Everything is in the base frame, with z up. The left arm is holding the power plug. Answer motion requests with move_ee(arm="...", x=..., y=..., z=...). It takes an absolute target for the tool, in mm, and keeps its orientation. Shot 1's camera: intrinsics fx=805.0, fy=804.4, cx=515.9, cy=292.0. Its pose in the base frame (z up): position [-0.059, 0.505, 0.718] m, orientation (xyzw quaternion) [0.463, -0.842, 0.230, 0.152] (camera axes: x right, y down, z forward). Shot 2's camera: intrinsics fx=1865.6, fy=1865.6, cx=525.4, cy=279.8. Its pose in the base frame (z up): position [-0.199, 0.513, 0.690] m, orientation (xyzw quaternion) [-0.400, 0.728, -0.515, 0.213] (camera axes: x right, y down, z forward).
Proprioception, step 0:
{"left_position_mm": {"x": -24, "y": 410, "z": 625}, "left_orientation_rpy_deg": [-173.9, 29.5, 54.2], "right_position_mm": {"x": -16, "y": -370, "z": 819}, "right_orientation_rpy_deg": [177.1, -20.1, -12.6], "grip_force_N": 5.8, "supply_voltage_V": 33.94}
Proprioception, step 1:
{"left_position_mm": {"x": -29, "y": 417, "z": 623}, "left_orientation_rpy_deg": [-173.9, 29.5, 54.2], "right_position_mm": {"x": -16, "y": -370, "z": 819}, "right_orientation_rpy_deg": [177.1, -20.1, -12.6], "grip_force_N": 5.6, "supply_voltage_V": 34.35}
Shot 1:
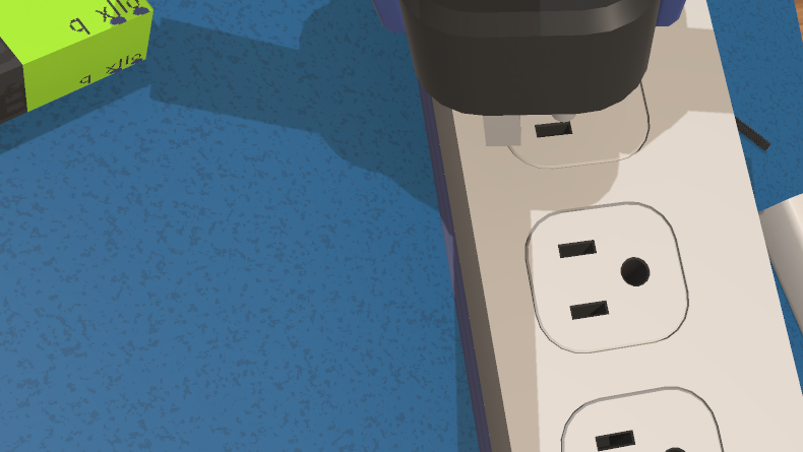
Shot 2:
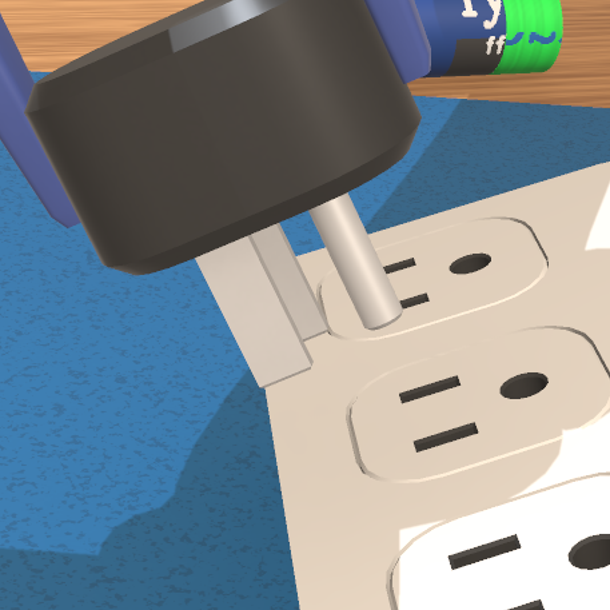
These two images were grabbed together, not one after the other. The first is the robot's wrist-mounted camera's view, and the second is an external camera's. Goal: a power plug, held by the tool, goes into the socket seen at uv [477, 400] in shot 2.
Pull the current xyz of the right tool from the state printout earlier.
{"x": -16, "y": -370, "z": 819}
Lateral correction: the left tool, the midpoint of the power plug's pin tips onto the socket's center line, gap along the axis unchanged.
move_ee(arm="left", x=-25, y=401, z=628)
